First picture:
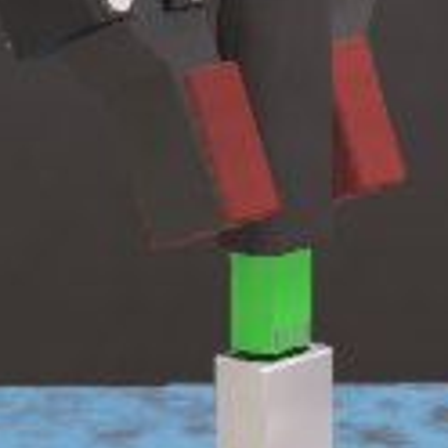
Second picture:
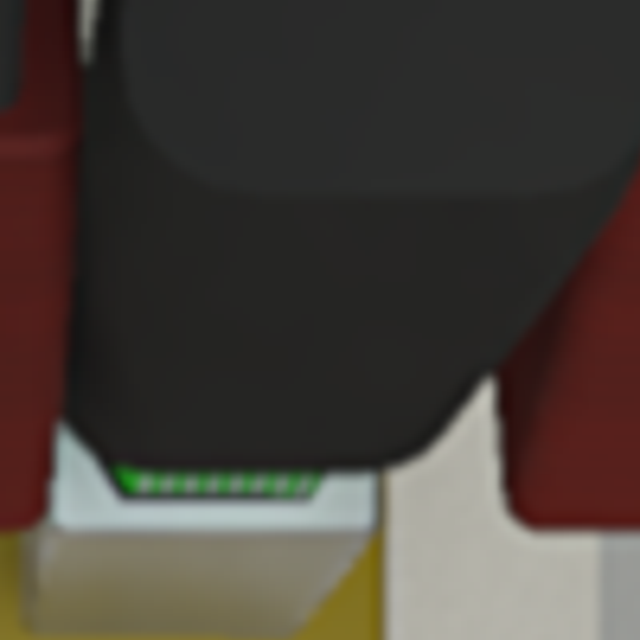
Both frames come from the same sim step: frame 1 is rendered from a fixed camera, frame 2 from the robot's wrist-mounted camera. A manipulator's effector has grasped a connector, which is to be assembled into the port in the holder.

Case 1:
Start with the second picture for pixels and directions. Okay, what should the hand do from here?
It's lined up and straight, so guide it straight in.
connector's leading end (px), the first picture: (275, 344)
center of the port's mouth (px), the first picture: (274, 351)
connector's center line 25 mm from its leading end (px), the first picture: (274, 189)
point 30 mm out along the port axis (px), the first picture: (273, 164)
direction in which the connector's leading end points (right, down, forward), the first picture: [0.02, 0.97, 0.25]
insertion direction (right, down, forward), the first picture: [0.02, 0.97, 0.25]
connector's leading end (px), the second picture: (219, 420)
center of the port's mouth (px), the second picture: (214, 422)
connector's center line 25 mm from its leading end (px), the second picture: (279, 280)
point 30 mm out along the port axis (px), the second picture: (290, 249)
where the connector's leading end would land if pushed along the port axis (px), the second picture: (217, 425)
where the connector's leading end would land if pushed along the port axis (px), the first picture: (275, 351)

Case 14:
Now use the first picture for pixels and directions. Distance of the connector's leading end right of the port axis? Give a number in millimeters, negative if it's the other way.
0.2

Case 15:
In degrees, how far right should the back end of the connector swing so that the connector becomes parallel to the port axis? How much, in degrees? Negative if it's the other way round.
0
